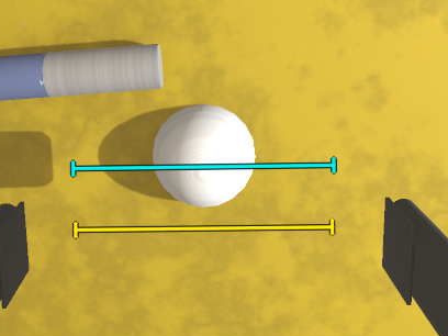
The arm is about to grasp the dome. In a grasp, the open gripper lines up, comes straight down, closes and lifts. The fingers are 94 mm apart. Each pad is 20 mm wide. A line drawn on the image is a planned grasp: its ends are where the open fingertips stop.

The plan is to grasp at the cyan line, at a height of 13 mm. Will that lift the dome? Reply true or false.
false
